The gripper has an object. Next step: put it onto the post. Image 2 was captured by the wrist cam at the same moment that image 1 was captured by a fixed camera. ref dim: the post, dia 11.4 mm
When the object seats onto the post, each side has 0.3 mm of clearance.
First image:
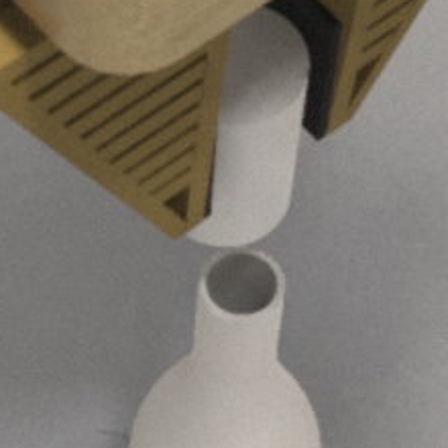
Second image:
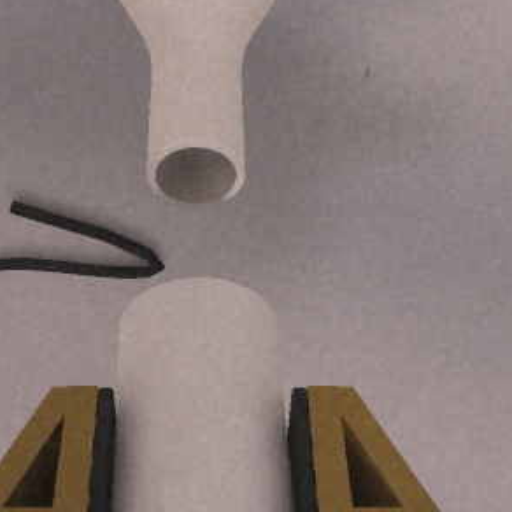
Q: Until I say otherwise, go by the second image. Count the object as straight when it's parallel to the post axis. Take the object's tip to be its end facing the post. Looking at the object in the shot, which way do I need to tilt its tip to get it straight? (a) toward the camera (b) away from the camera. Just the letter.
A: a
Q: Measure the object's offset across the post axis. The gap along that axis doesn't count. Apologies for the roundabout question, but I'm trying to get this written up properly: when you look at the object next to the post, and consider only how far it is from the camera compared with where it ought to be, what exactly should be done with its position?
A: Move it closer to the camera
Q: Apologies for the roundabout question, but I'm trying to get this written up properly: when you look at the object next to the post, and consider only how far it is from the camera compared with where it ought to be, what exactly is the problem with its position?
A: It's too far from the camera
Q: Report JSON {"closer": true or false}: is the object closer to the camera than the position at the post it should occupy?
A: {"closer": false}
